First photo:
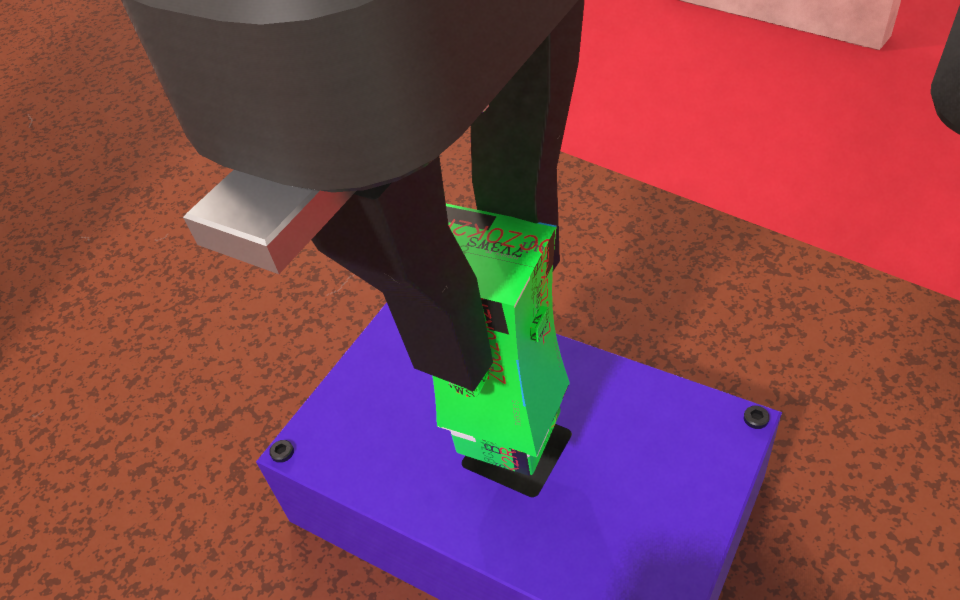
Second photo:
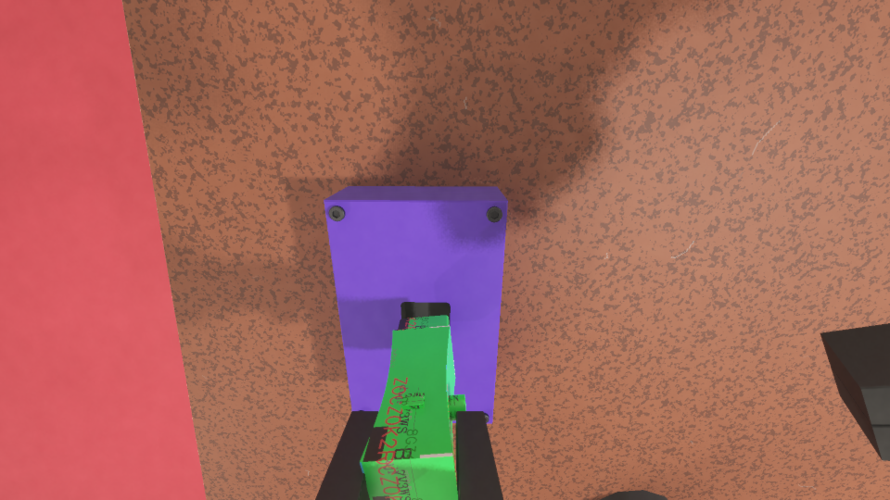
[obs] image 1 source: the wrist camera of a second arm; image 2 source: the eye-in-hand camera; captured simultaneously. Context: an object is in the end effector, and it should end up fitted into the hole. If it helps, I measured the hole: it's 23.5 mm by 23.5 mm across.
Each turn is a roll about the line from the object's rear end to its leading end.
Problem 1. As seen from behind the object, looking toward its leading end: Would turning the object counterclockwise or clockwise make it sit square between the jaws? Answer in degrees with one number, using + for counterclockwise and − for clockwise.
-6
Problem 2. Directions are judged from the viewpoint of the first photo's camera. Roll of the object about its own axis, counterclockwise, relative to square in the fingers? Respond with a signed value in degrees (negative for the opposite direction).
6
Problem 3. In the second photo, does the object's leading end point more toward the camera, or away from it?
away
